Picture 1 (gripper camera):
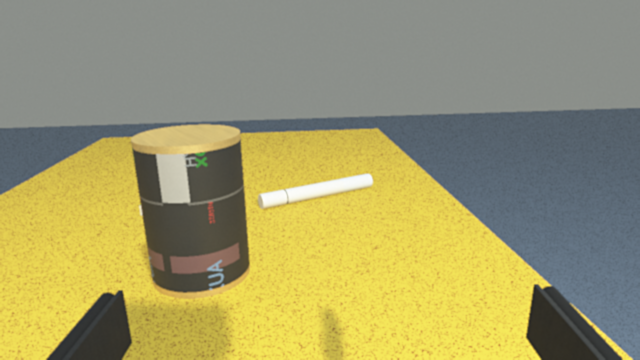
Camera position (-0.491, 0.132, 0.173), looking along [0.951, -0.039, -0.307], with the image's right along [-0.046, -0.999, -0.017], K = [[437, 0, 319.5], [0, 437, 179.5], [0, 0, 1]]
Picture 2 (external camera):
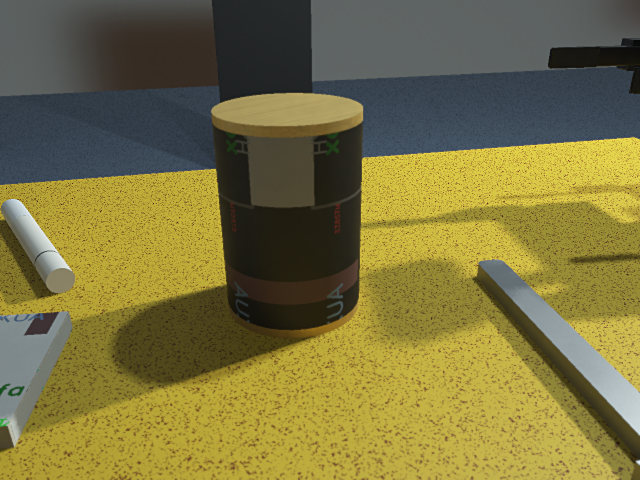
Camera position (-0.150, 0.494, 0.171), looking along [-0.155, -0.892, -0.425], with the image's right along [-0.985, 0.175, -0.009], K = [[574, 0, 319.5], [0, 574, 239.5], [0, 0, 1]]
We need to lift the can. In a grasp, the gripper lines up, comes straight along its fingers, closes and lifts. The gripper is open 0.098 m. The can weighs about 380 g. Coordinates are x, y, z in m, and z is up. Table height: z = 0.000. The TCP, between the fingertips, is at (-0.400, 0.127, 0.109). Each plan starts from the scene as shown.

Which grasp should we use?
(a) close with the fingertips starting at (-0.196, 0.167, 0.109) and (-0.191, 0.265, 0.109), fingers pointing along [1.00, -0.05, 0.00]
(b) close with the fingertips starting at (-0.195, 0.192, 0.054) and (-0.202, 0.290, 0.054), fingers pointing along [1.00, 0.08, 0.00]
(a)
